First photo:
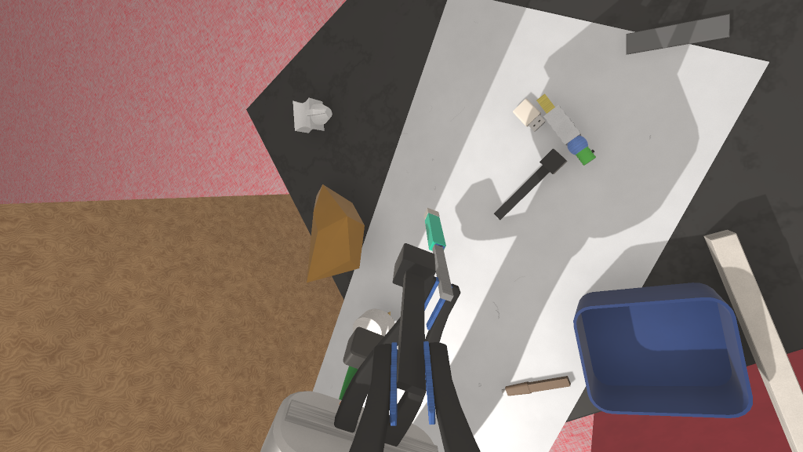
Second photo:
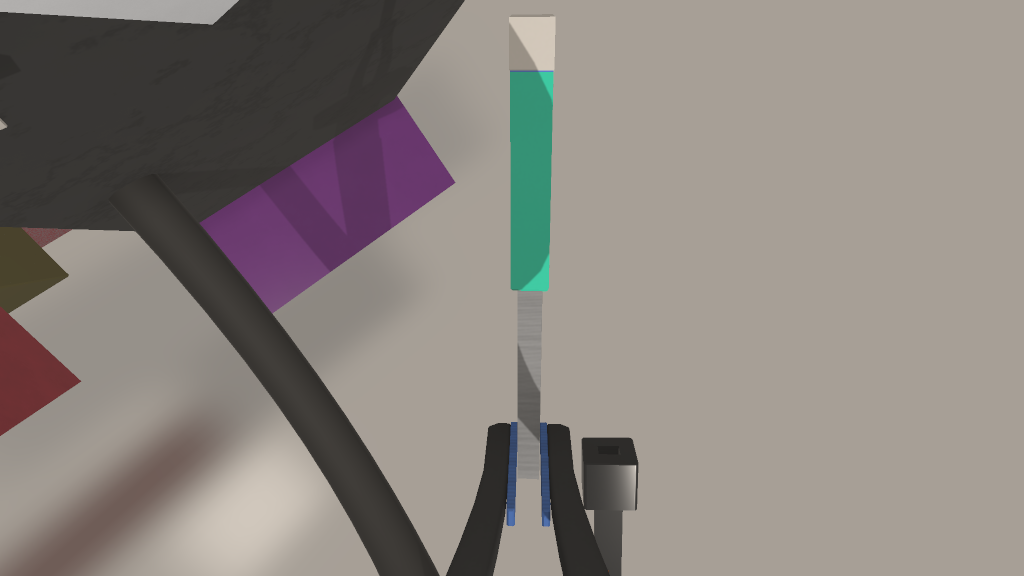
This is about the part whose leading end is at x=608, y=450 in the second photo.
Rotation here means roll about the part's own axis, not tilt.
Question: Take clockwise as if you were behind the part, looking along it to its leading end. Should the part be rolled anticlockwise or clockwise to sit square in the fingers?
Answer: Anticlockwise
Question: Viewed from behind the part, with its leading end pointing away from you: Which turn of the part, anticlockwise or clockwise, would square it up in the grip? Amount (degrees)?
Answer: Anticlockwise, 23.7°
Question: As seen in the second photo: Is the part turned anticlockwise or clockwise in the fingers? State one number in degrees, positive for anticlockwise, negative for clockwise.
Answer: 23.7
